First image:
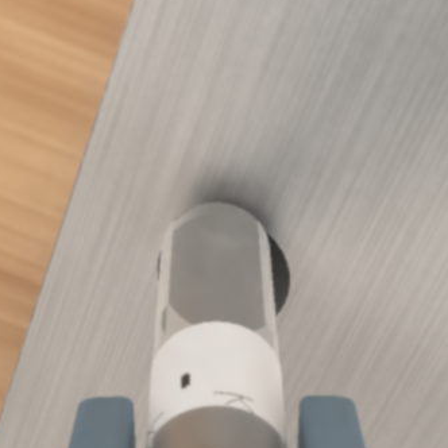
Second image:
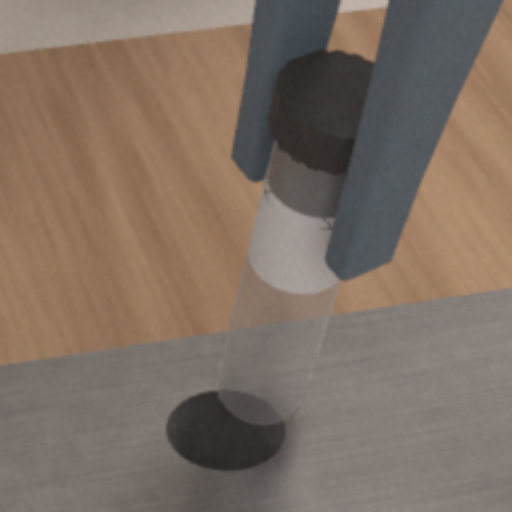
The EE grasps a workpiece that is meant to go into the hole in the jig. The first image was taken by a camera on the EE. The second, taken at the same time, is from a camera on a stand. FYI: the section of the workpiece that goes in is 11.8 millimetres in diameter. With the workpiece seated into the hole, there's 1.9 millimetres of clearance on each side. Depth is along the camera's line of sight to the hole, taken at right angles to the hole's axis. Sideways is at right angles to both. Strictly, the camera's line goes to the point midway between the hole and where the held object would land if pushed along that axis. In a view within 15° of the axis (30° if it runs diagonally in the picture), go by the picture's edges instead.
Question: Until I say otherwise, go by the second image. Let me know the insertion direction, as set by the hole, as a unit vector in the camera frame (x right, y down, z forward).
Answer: [-0.09, 0.80, 0.59]

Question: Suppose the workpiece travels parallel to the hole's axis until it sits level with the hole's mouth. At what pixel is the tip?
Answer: [257, 413]

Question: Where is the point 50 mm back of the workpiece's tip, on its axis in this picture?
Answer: [334, 116]

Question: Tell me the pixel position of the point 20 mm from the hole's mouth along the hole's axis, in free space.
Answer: [233, 310]

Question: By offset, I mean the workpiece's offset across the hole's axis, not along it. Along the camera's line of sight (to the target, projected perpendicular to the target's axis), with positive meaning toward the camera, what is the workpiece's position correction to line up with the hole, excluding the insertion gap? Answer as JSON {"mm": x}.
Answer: {"mm": 3.5}

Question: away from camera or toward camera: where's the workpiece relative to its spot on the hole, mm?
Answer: away from camera, 3.5 mm

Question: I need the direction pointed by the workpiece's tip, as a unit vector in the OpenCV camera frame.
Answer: [-0.21, 0.69, 0.70]

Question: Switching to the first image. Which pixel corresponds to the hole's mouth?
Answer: [223, 276]

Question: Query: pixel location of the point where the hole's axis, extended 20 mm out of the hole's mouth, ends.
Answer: [185, 367]

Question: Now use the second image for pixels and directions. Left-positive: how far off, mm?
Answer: -4.0 mm

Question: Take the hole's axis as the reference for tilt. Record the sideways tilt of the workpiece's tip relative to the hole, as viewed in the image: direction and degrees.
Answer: Left, 7°

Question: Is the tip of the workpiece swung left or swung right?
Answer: It's swung left.

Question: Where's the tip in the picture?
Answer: [259, 392]

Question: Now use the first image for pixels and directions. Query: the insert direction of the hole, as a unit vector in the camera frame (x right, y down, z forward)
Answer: [0.20, -0.54, 0.82]

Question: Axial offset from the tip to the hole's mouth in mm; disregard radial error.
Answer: 3.6 mm

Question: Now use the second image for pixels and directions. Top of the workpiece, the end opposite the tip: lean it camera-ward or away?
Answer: Away

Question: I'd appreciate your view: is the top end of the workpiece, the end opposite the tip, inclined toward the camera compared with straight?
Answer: Yes

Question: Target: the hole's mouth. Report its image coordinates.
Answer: [225, 429]

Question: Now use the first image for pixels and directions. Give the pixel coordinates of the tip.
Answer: [215, 248]

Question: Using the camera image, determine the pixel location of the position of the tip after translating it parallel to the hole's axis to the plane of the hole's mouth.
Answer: [221, 233]

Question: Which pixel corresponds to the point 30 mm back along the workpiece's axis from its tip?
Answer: [216, 400]

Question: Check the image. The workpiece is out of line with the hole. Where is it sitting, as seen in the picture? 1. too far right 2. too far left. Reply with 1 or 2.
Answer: 2

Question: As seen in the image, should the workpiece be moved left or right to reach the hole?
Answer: Right
